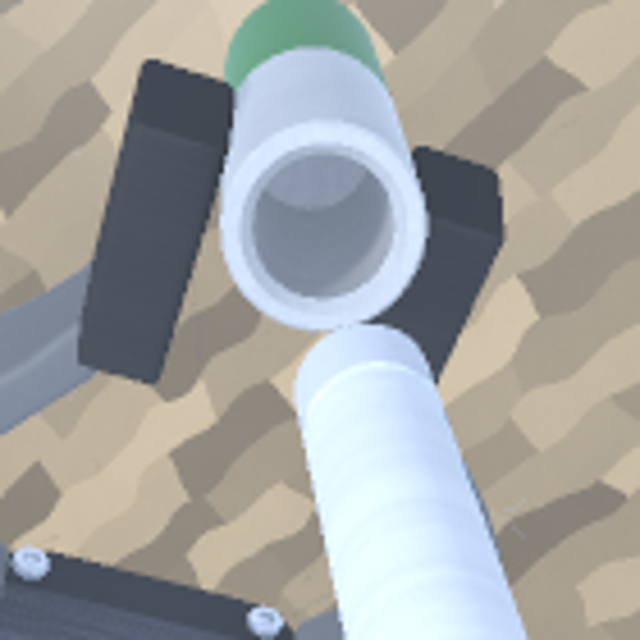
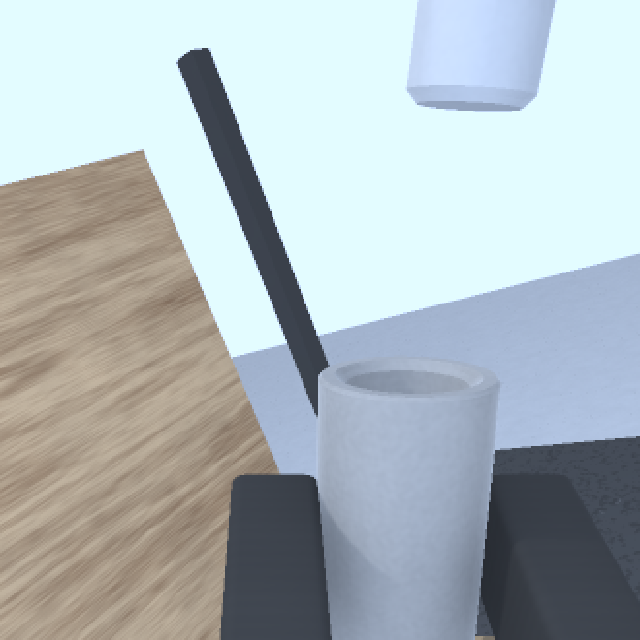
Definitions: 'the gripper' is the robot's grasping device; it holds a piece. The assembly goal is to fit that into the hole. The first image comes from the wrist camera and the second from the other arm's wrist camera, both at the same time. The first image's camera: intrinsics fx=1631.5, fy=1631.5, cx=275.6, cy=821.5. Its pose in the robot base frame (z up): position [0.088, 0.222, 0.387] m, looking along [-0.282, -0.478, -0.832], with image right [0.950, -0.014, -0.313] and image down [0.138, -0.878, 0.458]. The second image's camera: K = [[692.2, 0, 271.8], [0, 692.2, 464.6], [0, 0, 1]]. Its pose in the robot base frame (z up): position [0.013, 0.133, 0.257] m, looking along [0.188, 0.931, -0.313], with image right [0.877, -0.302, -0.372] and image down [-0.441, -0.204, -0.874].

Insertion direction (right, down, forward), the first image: [-0.02, -0.59, 0.80]
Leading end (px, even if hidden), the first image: (361, 383)

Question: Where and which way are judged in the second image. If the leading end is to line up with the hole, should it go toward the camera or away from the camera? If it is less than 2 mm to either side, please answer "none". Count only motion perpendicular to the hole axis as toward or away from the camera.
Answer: Away
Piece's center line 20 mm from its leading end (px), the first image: (396, 508)

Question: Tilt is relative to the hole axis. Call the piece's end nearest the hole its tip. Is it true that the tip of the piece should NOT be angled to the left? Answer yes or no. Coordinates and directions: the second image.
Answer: yes

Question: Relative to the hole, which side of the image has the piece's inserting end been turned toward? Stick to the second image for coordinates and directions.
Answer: Left
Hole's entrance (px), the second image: (407, 374)
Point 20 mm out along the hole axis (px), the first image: (335, 306)
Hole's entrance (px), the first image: (323, 231)
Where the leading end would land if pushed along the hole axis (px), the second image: (447, 383)
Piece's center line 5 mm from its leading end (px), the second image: (479, 39)
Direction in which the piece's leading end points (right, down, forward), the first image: [-0.09, -0.65, 0.76]
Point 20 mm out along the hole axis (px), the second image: (418, 167)
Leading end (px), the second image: (468, 106)
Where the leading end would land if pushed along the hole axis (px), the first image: (344, 283)
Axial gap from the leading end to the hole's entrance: 24.6 mm

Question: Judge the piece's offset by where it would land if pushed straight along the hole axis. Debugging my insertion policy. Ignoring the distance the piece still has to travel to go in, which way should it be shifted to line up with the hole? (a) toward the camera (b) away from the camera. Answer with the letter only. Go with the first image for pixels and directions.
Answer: a

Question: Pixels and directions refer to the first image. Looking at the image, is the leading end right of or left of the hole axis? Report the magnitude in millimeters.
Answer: Right, 1.1 mm

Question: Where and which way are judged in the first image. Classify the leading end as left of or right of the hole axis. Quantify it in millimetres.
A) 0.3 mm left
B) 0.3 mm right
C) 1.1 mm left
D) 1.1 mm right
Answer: D

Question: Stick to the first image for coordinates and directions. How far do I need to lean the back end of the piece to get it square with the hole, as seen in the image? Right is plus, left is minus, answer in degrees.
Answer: -3°
